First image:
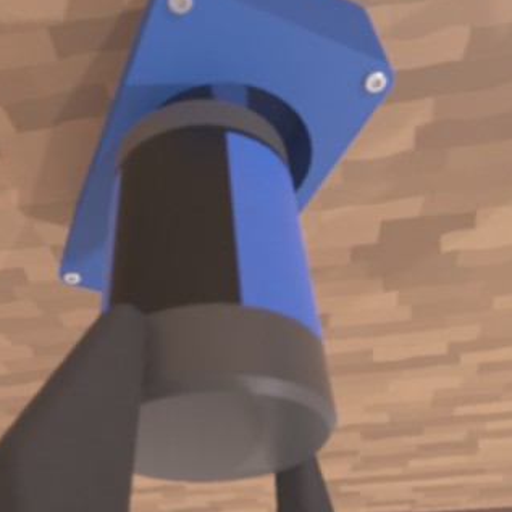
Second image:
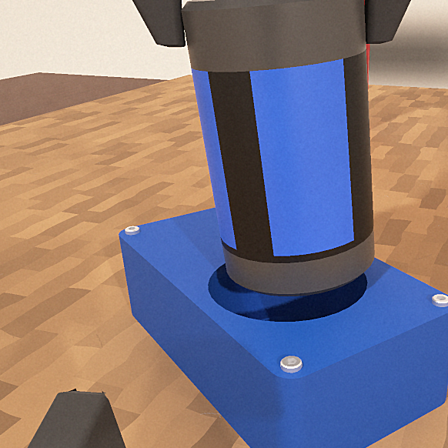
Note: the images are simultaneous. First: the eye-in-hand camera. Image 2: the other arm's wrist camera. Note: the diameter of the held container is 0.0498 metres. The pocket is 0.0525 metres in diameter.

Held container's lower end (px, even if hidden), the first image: [201, 165]
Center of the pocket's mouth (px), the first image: [224, 159]
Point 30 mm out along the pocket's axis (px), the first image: [225, 229]
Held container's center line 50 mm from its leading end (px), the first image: [208, 307]
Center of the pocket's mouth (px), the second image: [287, 280]
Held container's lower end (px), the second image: [300, 262]
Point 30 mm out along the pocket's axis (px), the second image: [285, 193]
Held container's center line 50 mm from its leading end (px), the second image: [284, 112]
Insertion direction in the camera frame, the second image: [0.01, 0.89, 0.46]
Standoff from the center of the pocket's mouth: 3.8 mm
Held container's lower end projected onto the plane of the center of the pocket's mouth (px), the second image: [300, 272]
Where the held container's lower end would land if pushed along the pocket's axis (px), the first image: [201, 157]

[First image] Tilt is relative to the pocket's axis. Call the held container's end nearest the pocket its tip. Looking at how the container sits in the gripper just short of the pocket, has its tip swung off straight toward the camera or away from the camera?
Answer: Its tip has swung 4° toward the camera.

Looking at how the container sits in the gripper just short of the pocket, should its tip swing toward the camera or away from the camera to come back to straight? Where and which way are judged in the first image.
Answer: Its tip should swing 4° away from the camera.

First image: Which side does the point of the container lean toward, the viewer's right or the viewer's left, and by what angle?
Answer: The viewer's left, 3°

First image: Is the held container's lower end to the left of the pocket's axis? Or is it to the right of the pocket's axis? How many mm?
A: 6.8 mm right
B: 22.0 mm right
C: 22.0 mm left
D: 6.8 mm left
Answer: D

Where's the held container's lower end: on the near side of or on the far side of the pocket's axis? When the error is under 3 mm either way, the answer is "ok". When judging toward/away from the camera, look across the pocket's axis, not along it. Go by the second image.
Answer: Far side

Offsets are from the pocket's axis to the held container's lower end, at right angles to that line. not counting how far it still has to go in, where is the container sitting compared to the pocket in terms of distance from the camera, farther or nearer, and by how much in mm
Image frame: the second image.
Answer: farther, 5.3 mm
